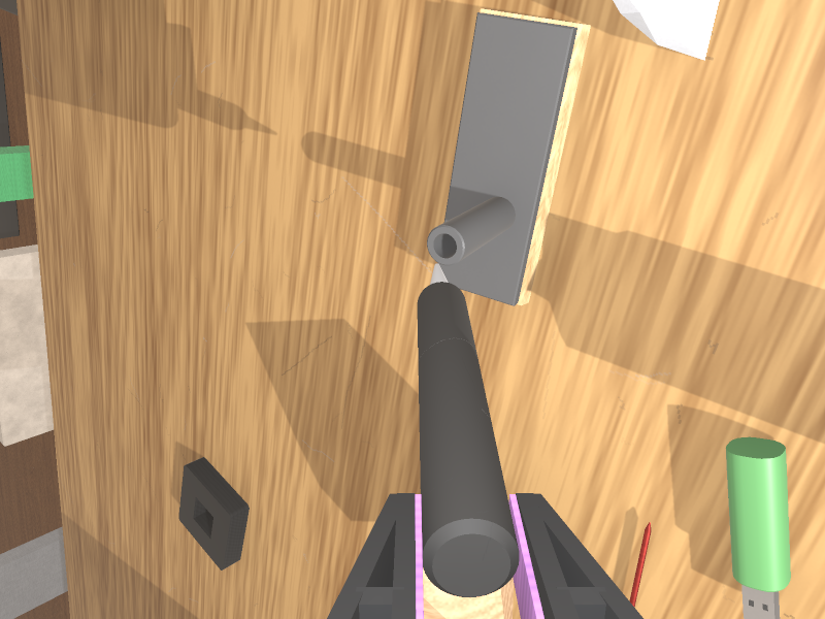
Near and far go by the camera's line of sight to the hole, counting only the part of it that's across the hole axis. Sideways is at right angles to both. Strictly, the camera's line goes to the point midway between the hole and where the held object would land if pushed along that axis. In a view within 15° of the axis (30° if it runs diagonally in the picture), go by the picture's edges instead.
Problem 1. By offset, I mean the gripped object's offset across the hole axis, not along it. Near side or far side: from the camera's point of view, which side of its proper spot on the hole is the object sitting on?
Near side
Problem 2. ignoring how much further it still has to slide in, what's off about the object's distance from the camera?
it's too close
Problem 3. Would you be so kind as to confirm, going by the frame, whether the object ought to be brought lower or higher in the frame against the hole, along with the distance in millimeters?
Higher, 3 mm
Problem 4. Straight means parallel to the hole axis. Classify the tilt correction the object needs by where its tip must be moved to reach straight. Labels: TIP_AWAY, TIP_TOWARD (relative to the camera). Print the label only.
TIP_TOWARD
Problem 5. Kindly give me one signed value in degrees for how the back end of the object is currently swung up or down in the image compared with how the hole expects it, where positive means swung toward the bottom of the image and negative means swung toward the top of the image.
+15°
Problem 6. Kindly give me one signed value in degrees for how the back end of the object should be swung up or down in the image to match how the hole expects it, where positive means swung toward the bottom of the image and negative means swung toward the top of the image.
-15°
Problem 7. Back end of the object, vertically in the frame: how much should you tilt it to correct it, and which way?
15°, up
